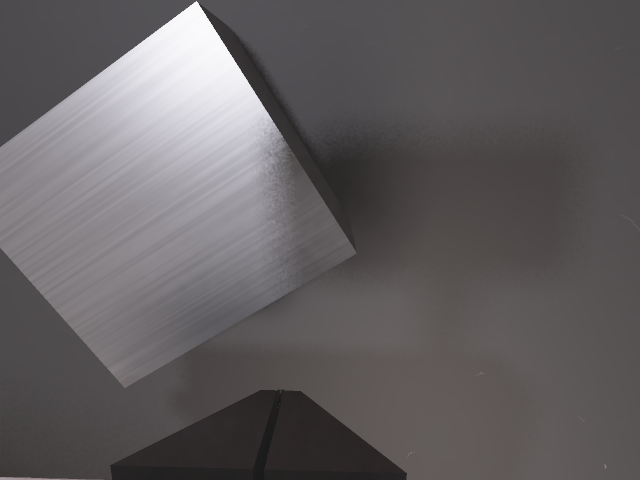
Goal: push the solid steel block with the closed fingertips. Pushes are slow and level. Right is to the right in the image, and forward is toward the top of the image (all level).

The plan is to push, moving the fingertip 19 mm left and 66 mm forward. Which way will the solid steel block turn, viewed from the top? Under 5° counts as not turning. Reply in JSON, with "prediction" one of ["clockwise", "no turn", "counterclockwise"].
{"prediction": "counterclockwise"}

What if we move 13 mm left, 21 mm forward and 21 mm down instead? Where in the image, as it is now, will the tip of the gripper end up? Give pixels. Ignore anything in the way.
[244, 301]

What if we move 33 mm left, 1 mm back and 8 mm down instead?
[177, 383]

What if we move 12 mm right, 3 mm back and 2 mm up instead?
[321, 410]

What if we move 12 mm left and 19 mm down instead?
[248, 362]
